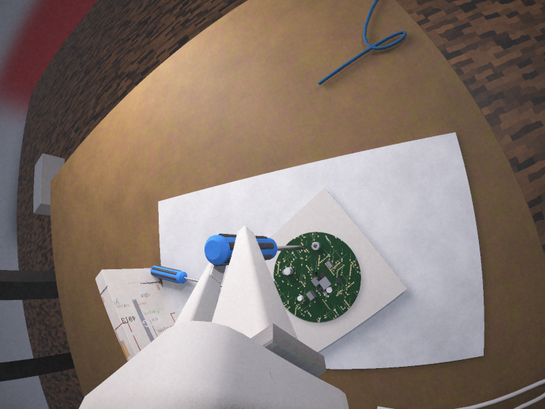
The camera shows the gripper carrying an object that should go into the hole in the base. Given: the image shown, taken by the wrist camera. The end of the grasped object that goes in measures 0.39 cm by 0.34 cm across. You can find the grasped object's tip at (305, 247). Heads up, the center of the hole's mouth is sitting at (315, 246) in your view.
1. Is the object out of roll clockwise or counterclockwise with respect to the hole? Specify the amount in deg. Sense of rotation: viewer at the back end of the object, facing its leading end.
Can't tell exactly from this view: probably between 40° clockwise and 25° counterclockwise. I'd look again from closer, or from another side.

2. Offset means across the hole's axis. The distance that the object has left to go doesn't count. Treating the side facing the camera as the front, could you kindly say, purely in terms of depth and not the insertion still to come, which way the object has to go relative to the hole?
Toward the front

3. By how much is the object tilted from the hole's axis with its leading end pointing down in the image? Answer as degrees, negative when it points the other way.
0
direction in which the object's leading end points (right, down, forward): [0.44, 0.12, 0.89]

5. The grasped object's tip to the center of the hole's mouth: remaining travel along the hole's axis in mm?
Can't tell exactly from this far: roughly 0 to 16 mm. A closer look would help.
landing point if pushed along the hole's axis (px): (309, 247)
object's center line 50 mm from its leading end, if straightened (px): (285, 247)
